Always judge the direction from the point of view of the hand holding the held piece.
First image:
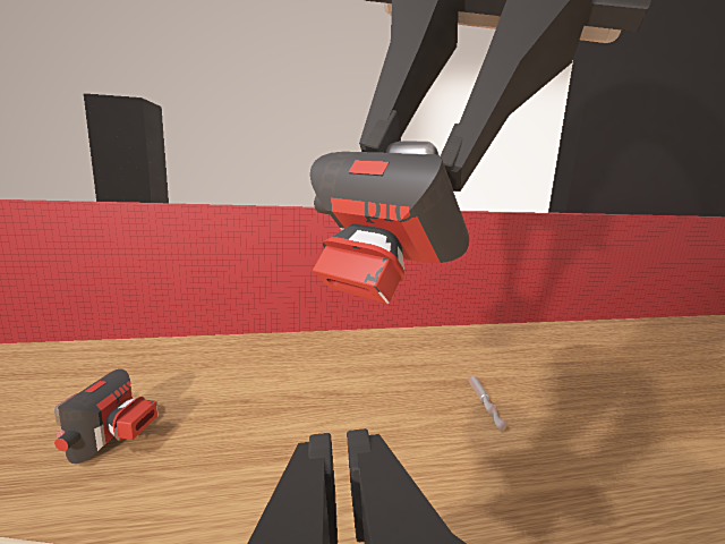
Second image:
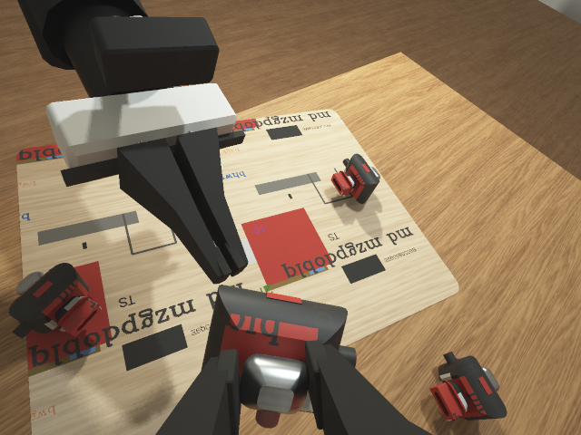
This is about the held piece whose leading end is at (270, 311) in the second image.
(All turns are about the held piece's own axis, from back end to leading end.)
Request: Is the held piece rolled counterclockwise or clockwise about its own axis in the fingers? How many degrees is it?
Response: clockwise, 16 degrees
